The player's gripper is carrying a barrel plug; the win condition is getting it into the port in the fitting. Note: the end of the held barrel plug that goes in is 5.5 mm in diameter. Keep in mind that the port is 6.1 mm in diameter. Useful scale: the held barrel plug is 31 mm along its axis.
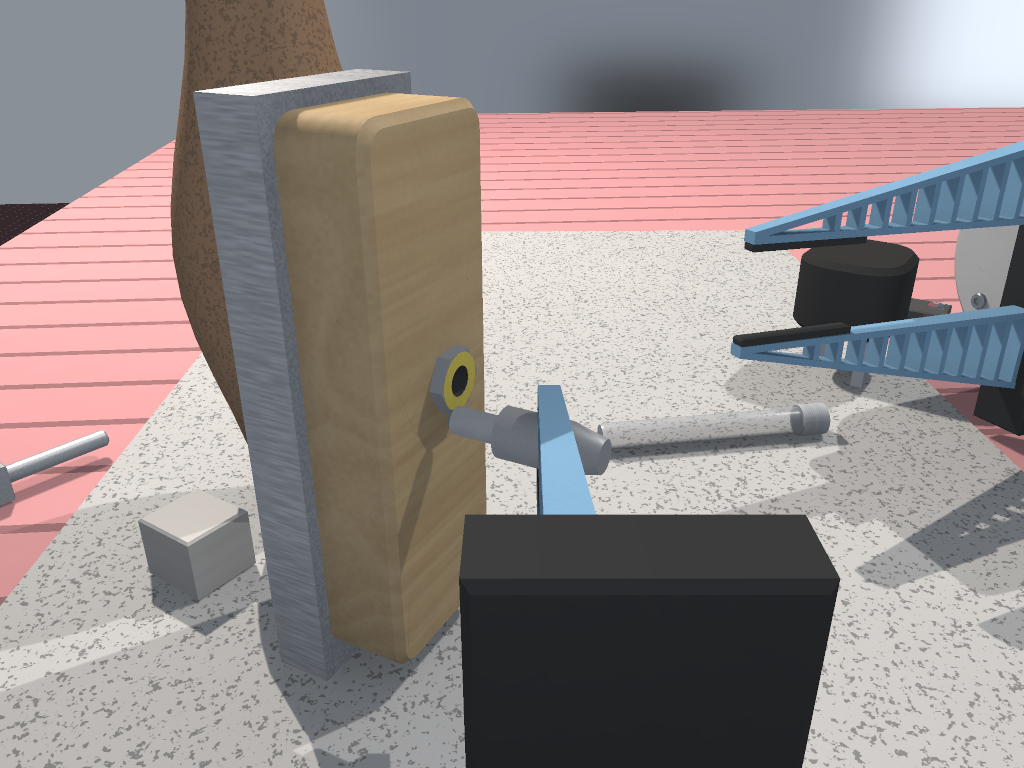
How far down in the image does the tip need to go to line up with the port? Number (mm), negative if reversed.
-7.3

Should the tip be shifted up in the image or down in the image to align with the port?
Up
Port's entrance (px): (459, 381)
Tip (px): (452, 419)
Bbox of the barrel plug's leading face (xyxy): [447, 409, 458, 429]

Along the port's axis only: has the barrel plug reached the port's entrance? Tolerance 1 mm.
Yes
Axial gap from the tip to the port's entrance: 0.1 mm
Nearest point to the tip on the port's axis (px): (460, 381)
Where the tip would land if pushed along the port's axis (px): (452, 419)
